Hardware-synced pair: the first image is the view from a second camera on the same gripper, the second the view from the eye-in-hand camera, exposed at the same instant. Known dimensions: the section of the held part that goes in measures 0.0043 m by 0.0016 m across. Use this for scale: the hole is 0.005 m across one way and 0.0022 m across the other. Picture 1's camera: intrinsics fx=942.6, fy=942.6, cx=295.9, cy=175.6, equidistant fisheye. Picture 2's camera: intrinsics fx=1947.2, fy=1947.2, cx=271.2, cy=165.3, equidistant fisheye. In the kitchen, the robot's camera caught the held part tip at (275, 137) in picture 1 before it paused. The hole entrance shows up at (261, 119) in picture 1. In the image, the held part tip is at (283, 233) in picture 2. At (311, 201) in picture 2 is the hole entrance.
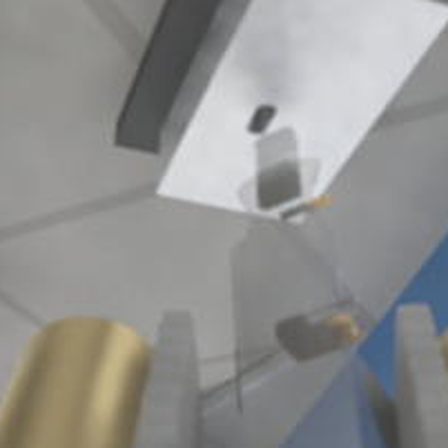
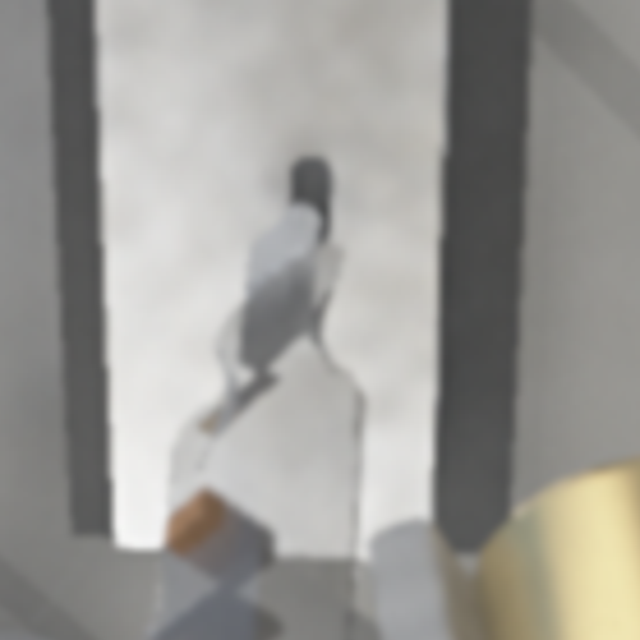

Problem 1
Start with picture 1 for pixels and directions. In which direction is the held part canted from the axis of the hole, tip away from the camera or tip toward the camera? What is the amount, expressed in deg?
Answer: Away, 13°
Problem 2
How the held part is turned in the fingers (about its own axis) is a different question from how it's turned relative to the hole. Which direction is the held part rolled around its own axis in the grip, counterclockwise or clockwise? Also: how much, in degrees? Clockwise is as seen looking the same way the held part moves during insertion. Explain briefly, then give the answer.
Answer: Across its tip, its midline runs from (255, 145) to (294, 129)
Square in the fingers, that would run from (253, 138) to (297, 136)
So it's rolled about 25° counterclockwise
Final answer: Counterclockwise, 25°
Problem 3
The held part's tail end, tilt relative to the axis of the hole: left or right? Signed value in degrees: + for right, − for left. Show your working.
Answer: Tip at (275, 137)
30 mm back along its center line: (292, 380)
If it were straight, that would be at (280, 422)
The difference has a component of 12.0 px right
At about 12.56 px/mm, that's 12.0 / 12.56 = 1.0 mm
Its tail end leans asin(1.0 / 30) = 2° that way, so its tip points left
Final answer: 2
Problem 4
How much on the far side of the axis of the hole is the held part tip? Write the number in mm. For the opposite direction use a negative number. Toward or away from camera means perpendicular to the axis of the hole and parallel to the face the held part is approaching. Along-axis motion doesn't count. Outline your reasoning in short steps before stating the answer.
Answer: Picture 1: tip at (275, 137), hole at (261, 119)
Picture 2: tip at (283, 233), hole at (311, 201)
Let g be the gap along the axis, d the offset away from picture 1's camera, and s the offset to the right in picture 1
s ≈ 1.4 mm
In picture 1 it looks 1.8 mm out along the axis: 0.77 g + 0.64 d - 0.01 s = 1.8
In picture 2 it looks 1.9 mm out along the axis: 0.34 g - 0.77 d + 0.54 s = 1.9
Solving: g = 2.6 mm, d = -0.3 mm
Final answer: -0.3
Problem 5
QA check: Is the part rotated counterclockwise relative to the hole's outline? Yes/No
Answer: No
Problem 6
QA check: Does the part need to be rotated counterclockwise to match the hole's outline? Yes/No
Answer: Yes
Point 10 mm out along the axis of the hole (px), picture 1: (261, 200)
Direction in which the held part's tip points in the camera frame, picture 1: [-0.06, -0.65, 0.76]
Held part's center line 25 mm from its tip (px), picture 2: (255, 575)
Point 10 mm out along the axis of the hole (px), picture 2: (292, 272)
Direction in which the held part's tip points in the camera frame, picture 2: [0.05, -0.52, 0.85]
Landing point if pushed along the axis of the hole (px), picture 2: (289, 215)
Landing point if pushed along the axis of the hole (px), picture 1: (274, 117)
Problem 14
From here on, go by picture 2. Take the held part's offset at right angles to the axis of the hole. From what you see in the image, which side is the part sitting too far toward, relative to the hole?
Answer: The left
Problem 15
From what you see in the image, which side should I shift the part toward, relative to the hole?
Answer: The right
